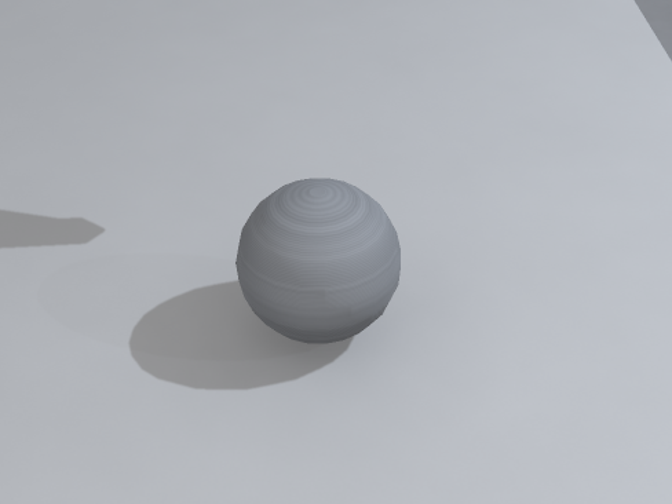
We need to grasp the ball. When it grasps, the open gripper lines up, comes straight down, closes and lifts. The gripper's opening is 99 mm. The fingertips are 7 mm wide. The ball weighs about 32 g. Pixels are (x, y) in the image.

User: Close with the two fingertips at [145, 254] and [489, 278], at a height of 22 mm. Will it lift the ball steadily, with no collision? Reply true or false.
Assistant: true
